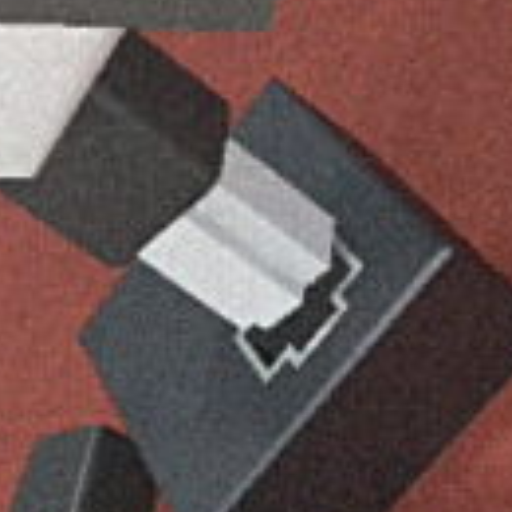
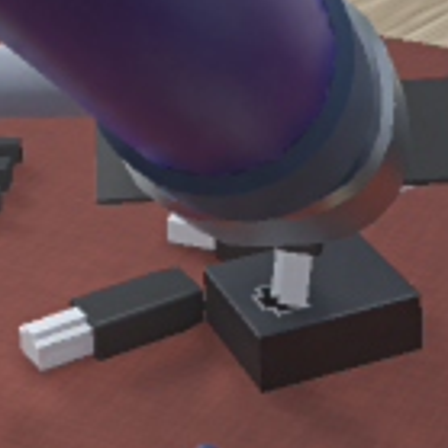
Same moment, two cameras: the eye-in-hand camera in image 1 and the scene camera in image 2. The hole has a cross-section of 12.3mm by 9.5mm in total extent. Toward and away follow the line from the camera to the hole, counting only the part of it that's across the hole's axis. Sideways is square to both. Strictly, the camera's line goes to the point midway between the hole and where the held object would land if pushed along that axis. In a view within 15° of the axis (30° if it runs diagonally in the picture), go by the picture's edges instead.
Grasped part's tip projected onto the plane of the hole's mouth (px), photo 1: (296, 280)
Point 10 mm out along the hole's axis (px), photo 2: (280, 261)
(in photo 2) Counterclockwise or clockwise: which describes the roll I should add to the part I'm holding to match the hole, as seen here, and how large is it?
Counterclockwise, 28°.
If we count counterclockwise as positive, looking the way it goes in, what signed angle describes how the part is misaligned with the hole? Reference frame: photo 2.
-28°
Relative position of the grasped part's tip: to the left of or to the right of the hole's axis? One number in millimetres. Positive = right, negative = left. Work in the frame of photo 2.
+2.8
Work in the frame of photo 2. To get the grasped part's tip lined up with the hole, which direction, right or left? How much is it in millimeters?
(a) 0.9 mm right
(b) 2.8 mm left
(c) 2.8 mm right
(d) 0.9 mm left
b
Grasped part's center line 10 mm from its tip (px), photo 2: (298, 258)
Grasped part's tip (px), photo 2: (293, 294)
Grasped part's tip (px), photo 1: (289, 276)
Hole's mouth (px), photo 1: (296, 303)
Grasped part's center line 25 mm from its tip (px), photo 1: (89, 129)
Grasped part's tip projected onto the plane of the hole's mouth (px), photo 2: (293, 297)
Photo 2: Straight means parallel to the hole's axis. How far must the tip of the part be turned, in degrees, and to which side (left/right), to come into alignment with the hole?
9 degrees, right
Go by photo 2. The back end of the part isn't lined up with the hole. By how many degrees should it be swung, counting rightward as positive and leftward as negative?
-9°
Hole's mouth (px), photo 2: (282, 297)
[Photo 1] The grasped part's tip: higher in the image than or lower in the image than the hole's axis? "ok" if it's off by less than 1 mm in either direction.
Higher
